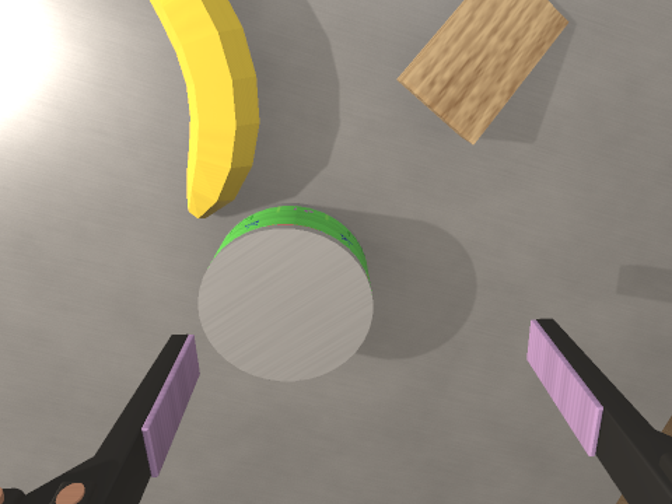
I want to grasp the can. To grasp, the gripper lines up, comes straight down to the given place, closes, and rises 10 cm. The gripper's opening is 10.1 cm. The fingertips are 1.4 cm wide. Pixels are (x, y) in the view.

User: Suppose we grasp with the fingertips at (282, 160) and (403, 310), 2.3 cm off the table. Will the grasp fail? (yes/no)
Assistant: yes
